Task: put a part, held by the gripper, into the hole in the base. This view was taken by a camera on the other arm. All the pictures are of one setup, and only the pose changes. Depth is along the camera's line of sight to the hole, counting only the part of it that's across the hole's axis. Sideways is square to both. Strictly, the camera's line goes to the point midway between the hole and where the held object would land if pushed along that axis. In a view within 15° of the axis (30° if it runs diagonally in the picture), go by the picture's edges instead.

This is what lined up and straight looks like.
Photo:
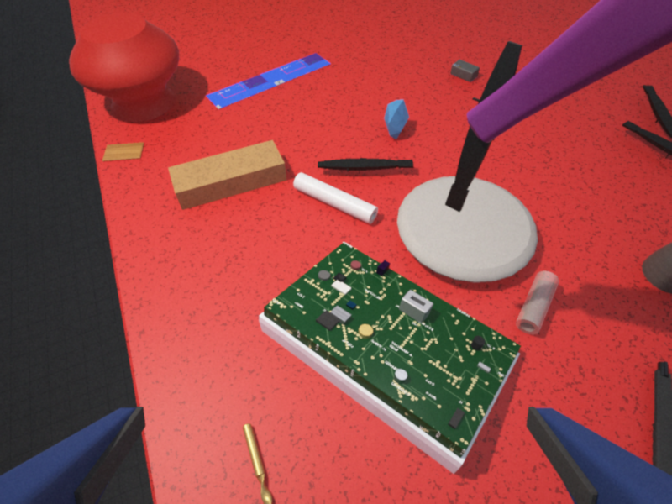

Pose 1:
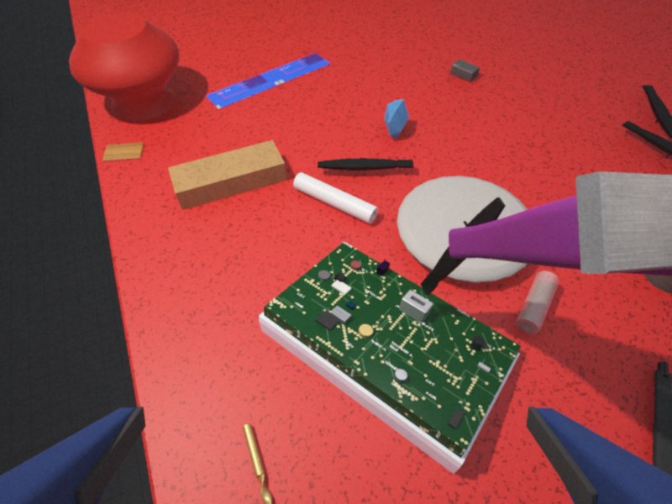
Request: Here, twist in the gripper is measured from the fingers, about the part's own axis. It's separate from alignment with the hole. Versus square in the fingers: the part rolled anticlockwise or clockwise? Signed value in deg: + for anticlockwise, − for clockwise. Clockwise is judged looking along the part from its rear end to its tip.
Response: 5
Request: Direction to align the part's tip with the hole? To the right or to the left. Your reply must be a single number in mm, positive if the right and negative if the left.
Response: -1
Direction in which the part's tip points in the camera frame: [-0.30, 0.58, 0.75]
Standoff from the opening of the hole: 8 mm

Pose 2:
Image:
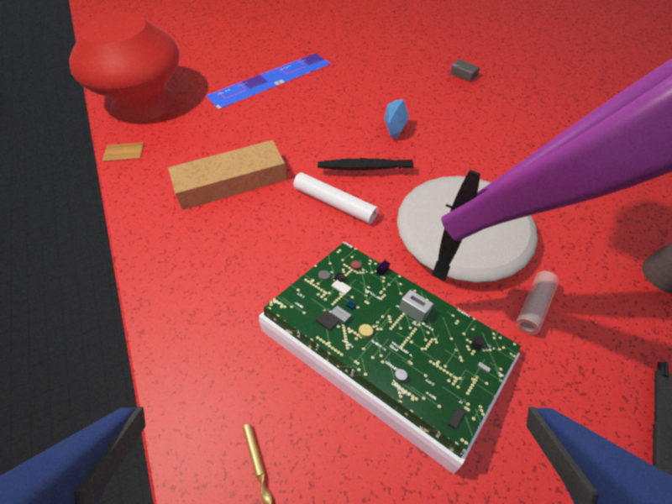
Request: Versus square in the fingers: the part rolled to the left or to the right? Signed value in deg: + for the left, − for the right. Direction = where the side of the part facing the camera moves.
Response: -5
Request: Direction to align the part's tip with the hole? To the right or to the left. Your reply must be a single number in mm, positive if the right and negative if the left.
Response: -6
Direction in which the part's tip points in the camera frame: [-0.05, 0.68, 0.73]
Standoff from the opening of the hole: 12 mm

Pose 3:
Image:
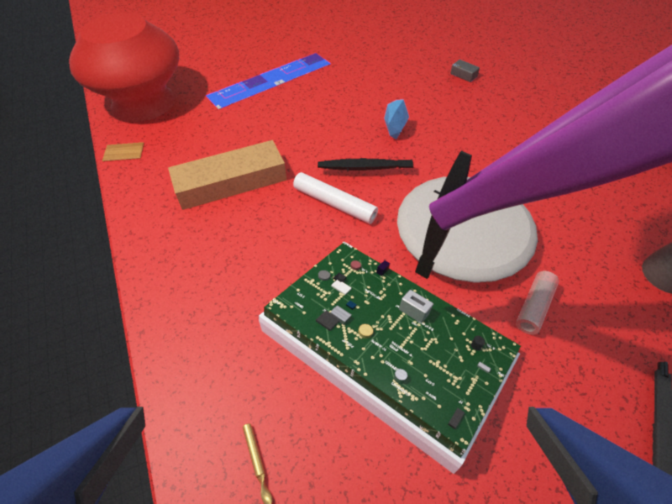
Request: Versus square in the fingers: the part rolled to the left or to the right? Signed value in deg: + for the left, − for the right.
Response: 0
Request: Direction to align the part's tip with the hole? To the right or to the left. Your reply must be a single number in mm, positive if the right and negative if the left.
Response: 3
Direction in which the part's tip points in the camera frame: [-0.12, 0.73, 0.68]
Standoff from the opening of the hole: 23 mm

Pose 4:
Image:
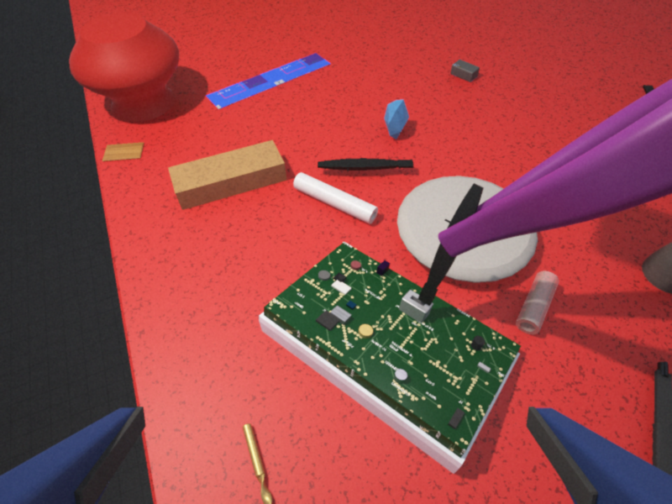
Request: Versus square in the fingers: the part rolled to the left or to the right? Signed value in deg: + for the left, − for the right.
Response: 0
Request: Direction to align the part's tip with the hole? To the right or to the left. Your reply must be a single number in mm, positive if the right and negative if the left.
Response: -4
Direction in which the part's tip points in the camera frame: [-0.24, 0.81, 0.54]
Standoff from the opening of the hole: 2 mm
